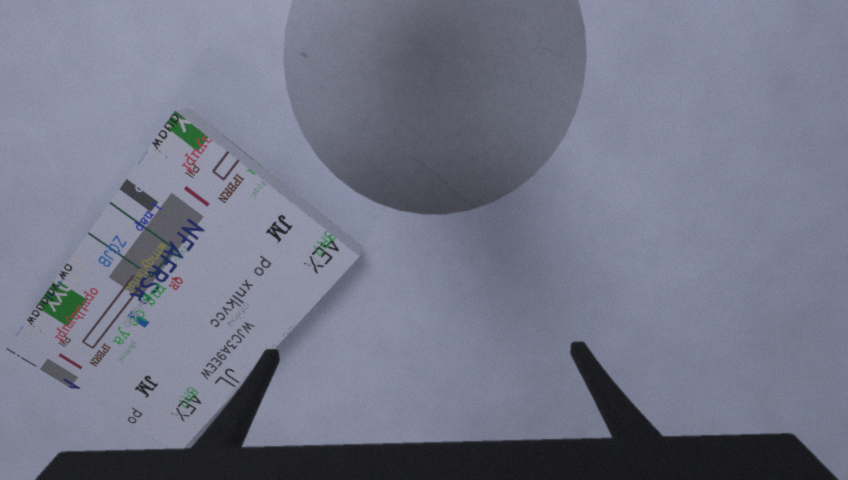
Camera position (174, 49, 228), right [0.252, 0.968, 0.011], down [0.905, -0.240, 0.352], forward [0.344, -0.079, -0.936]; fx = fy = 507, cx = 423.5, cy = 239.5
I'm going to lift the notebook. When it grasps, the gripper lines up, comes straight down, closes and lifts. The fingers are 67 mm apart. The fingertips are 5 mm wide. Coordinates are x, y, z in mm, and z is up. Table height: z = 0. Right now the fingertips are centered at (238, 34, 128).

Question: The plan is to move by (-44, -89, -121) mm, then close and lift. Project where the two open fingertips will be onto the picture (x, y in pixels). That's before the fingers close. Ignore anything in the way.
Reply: (122, 160) and (275, 157)

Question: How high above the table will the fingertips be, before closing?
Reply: 6 mm

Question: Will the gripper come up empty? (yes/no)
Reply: yes
